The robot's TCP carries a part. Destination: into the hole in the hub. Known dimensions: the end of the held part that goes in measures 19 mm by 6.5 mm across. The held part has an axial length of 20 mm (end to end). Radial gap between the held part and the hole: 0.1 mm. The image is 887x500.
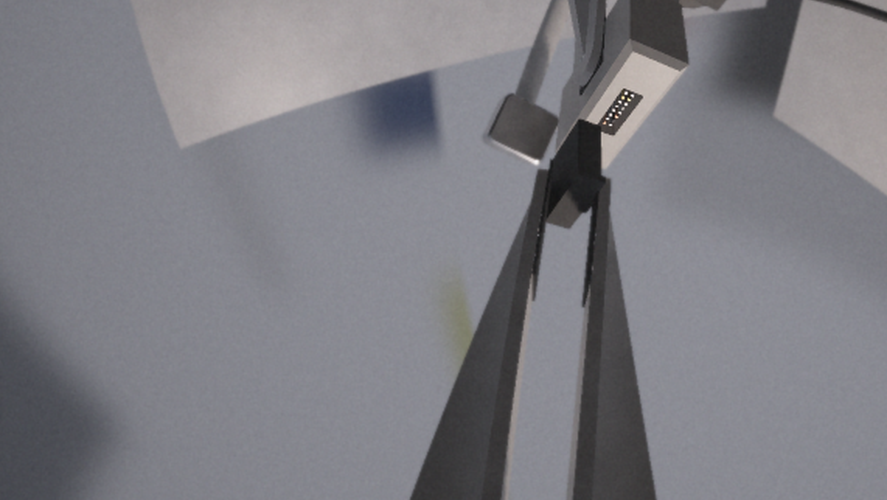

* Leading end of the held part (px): (574, 144)
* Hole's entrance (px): (618, 113)
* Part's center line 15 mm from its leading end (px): (574, 187)
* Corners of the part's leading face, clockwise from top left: (579, 117), (601, 125), (571, 169), (549, 162)
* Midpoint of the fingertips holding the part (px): (573, 179)
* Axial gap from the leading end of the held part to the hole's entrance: 17 mm
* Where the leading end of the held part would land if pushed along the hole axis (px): (578, 101)
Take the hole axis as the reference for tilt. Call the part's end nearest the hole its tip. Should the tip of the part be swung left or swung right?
It should be swung right.
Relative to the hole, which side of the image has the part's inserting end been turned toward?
Left
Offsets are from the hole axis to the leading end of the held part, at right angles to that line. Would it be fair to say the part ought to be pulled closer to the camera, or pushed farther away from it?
pushed
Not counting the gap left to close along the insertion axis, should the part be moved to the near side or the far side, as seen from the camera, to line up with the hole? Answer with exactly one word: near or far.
far
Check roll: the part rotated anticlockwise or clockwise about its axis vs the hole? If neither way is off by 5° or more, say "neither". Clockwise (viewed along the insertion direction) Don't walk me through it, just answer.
neither
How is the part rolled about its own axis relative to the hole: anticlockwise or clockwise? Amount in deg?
Clockwise, 1°
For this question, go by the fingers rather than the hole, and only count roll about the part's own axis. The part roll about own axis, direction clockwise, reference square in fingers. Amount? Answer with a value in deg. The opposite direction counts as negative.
20
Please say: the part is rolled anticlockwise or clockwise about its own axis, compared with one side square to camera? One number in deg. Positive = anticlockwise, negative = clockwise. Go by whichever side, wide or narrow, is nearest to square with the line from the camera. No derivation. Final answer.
-24
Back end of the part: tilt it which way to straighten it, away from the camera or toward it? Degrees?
Away from the camera, 3°
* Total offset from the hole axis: 12 mm
